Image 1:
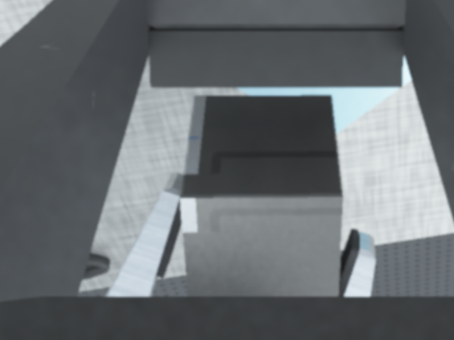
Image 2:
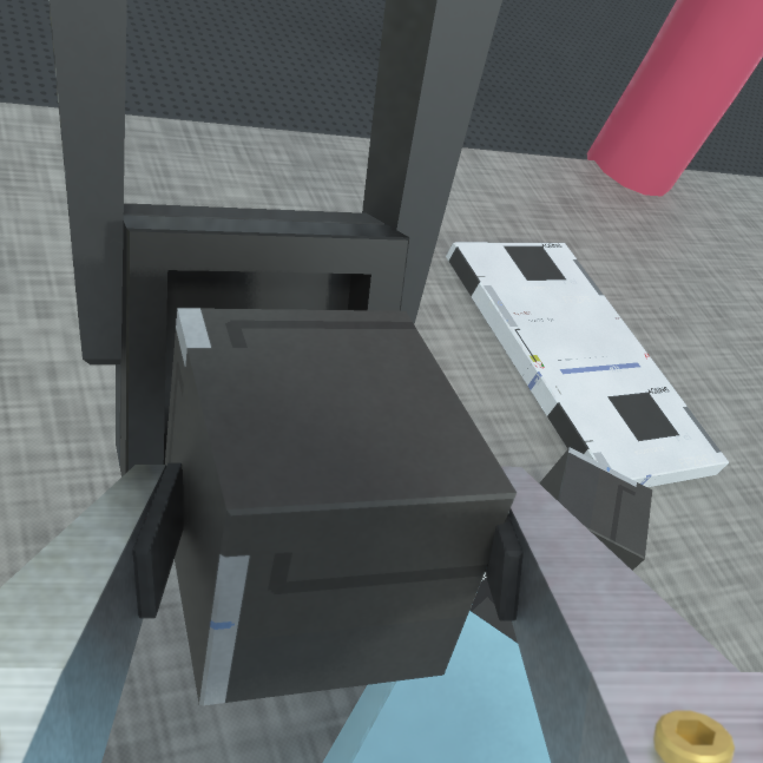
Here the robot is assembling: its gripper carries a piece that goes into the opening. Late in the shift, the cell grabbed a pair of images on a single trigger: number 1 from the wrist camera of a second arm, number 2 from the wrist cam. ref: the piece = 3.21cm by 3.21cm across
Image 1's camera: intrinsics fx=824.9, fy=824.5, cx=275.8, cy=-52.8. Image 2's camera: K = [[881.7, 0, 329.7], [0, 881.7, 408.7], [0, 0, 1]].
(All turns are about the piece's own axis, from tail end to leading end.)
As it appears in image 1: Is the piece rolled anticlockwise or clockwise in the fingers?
Anticlockwise

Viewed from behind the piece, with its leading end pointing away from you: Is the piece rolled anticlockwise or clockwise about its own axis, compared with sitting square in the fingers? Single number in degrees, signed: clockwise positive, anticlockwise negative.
10

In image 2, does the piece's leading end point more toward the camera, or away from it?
Away
